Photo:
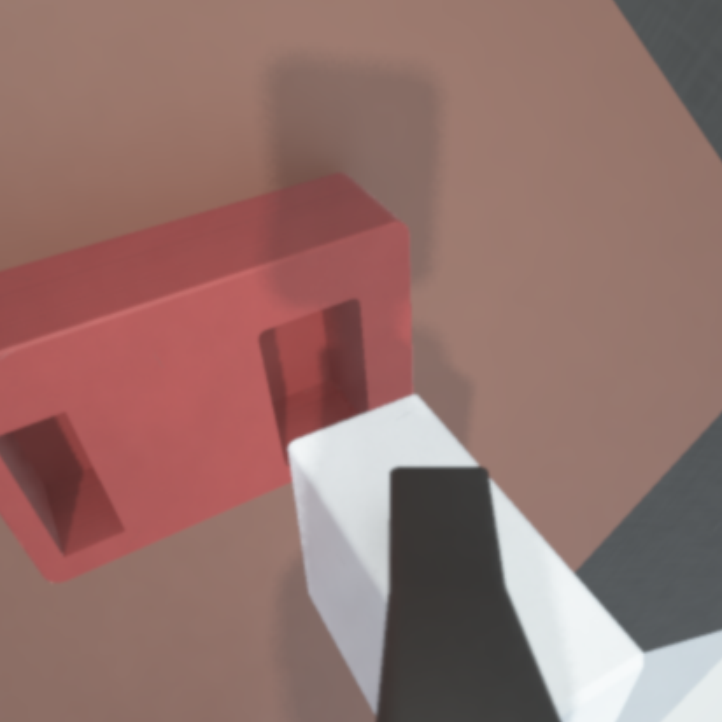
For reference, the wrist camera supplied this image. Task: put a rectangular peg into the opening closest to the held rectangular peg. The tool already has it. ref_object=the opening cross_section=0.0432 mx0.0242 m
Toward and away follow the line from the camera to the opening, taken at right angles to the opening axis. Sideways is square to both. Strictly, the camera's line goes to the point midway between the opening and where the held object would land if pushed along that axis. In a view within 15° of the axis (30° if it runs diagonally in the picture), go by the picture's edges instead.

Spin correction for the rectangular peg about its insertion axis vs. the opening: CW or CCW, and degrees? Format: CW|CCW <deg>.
CCW 3
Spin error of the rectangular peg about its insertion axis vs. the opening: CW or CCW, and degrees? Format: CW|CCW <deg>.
CW 3
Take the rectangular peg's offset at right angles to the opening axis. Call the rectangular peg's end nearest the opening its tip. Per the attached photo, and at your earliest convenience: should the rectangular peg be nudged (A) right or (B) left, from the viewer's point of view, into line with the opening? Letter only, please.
A
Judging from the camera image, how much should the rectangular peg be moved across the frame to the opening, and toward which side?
6.9 mm toward the right
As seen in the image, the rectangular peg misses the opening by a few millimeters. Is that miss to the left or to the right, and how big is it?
To the left, 6.9 mm
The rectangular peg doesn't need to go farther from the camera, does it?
Yes, it does.
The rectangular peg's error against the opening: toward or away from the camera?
Toward
